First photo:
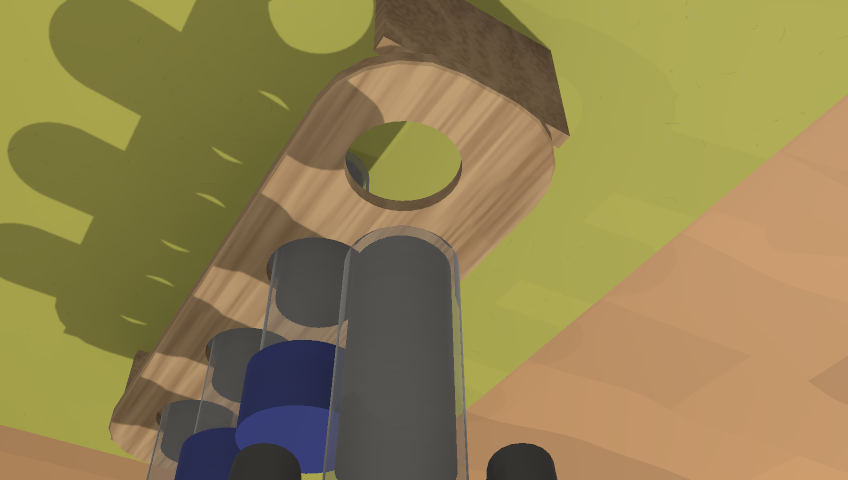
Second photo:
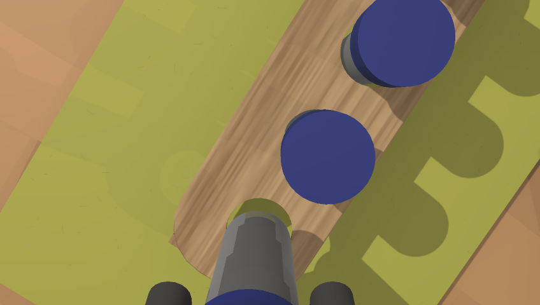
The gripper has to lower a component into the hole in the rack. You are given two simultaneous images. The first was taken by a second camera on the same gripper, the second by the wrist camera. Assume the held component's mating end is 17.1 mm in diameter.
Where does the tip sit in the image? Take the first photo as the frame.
(402, 263)

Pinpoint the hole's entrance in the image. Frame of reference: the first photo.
(403, 168)

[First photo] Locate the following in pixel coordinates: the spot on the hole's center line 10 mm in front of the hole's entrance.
(402, 210)

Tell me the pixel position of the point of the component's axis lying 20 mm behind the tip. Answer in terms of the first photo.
(399, 370)

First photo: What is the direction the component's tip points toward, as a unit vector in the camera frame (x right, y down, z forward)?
[0.00, -0.68, 0.73]

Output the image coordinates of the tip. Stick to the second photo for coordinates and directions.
(257, 242)

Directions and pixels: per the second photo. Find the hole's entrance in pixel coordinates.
(259, 230)

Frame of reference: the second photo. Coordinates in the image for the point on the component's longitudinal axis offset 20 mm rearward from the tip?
(254, 273)

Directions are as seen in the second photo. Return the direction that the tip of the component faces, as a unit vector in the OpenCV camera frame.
[0.00, -0.16, 0.99]

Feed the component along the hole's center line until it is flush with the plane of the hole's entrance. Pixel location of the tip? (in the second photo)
(259, 223)

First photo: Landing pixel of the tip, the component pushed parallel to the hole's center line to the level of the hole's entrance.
(402, 178)

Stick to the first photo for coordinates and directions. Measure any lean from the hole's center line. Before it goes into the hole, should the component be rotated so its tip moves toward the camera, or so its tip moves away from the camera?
It should be rotated so its tip moves toward the camera.

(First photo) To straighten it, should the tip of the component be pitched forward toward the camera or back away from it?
The tip should be pitched forward toward the camera.

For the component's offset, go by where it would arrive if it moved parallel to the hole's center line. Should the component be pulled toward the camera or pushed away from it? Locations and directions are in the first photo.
pulled

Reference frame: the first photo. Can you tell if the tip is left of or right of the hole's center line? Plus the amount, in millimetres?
0.1 mm left

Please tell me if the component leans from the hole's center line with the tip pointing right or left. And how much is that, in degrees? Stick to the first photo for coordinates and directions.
1 deg right

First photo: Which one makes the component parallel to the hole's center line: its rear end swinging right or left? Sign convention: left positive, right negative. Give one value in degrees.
-1

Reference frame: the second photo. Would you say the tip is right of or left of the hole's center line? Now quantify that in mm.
0.1 mm right

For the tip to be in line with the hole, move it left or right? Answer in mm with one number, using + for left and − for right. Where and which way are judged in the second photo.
0.1

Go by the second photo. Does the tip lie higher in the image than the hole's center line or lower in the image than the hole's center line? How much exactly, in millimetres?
2.2 mm higher

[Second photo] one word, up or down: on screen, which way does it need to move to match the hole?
down
